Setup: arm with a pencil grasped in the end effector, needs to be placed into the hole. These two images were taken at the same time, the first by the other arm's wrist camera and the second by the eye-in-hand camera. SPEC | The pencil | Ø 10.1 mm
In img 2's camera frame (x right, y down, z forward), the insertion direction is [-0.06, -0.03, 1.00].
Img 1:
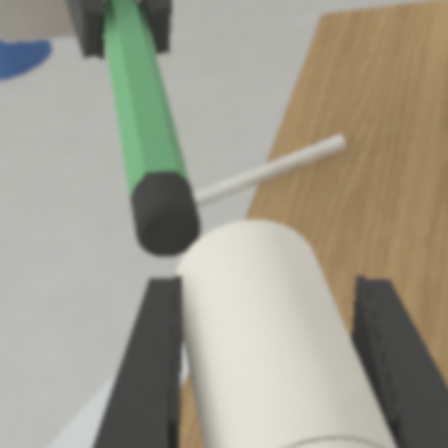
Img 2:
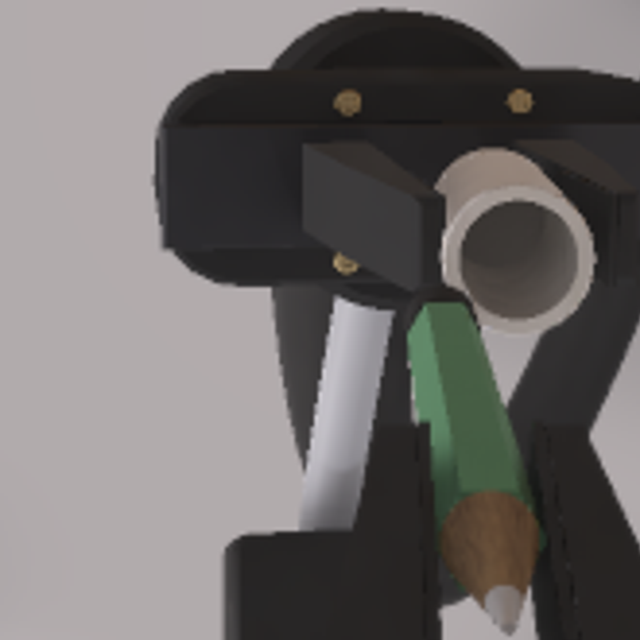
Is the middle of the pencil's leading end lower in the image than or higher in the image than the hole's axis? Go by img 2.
Lower
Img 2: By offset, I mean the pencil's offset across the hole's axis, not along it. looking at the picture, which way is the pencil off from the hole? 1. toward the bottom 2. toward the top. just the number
1
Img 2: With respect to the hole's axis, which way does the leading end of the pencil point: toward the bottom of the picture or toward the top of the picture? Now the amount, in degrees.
0°
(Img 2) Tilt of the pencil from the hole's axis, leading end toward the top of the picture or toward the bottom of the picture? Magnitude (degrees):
0°
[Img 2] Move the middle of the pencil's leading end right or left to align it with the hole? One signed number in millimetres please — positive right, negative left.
+11.6
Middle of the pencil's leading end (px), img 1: (169, 233)
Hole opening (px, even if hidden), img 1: (245, 280)
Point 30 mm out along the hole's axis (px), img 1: (214, 177)
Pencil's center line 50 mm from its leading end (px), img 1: (138, 86)
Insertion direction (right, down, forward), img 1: [0.17, 0.37, -0.91]
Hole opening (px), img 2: (518, 260)
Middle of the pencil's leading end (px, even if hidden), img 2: (440, 317)
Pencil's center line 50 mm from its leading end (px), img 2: (461, 412)
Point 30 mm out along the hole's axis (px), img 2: (541, 301)
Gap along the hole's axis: 2.4 mm
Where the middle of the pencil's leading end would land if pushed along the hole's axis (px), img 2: (439, 314)
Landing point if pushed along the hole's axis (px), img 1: (171, 243)
